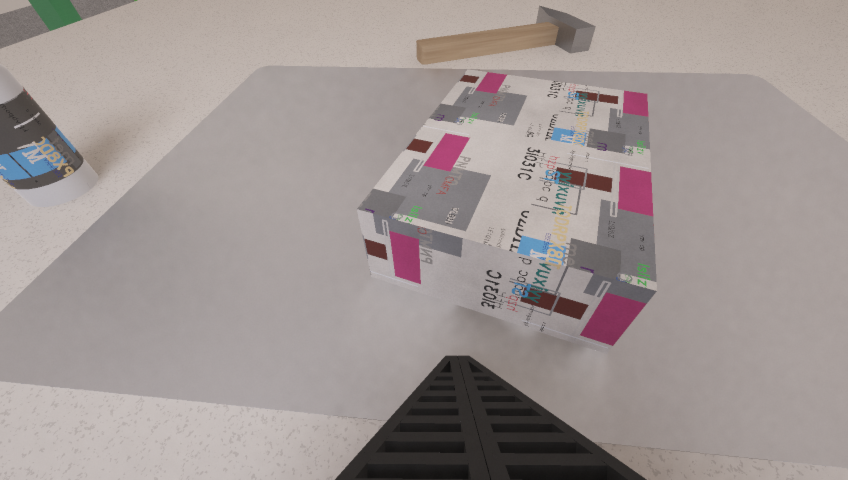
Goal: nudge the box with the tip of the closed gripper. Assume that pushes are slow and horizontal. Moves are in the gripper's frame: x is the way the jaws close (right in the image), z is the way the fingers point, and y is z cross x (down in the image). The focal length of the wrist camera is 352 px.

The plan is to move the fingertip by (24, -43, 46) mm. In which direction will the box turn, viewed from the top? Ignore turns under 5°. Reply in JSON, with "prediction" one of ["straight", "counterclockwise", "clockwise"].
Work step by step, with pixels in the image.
The push goes from (457, 360) to (496, 244).
In the image, it goes mostly up.
The center of mass is at (520, 177). Projected to the push's height, it's at (517, 191).
The push's line passes through the center of mass.
Pushing up, through the center of mass, slides it with almost no turn.
Answer: {"prediction": "straight"}

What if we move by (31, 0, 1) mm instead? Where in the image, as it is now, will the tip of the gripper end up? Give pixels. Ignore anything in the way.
(533, 360)

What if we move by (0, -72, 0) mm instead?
(456, 181)
